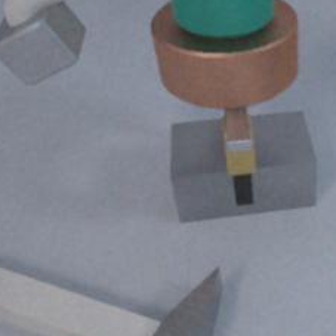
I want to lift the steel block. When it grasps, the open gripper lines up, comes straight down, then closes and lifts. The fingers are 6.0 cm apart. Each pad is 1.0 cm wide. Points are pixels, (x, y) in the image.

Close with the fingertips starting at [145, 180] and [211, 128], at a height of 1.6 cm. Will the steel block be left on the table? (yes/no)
yes
